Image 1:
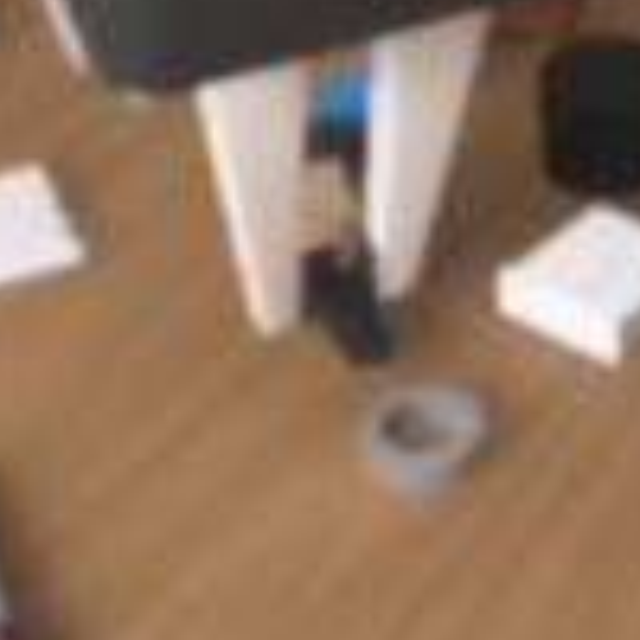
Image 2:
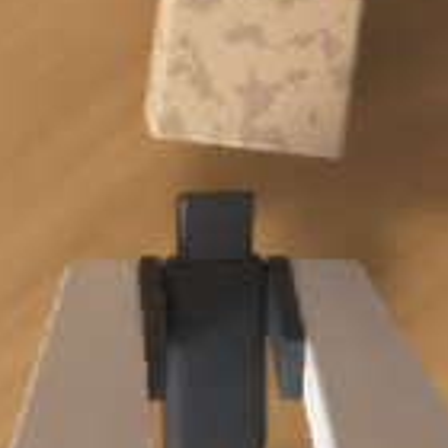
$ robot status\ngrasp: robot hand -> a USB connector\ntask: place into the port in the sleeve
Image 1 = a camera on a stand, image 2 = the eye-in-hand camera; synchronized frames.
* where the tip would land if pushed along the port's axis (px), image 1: x=306, y=244
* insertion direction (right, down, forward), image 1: [-0.29, -0.43, 0.86]
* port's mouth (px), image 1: x=318, y=253

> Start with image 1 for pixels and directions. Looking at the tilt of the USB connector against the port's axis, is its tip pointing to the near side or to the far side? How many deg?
near side, 2°
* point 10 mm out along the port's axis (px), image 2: x=228, y=229

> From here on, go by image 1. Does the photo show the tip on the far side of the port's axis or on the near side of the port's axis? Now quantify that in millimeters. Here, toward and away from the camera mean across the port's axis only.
near side, 3 mm

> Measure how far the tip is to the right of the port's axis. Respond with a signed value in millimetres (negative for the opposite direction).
-1

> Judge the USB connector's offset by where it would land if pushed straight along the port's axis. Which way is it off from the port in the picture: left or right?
Left

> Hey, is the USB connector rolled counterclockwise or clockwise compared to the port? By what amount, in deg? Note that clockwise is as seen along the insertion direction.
Can't tell exactly from this view: somewhere between 49° clockwise and 4° clockwise. A closer look or another angle would help.

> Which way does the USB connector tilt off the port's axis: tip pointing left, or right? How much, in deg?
left, 7°

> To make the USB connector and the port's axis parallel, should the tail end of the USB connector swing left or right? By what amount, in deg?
left, 7°
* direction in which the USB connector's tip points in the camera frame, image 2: [0.00, -0.99, -0.12]
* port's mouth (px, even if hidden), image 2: x=240, y=136
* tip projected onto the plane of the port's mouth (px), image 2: x=222, y=138
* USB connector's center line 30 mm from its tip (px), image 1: x=367, y=347
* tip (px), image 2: x=215, y=193
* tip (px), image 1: x=312, y=261

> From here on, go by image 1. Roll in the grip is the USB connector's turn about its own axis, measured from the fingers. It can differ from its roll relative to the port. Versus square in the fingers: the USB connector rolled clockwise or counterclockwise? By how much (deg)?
Can't tell exactly from this view: probably between 35° clockwise and 9° counterclockwise. A closer look or another angle would help.
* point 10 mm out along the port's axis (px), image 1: x=329, y=282
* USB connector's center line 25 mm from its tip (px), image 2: x=213, y=426

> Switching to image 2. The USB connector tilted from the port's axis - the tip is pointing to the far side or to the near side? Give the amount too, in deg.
near side, 2°
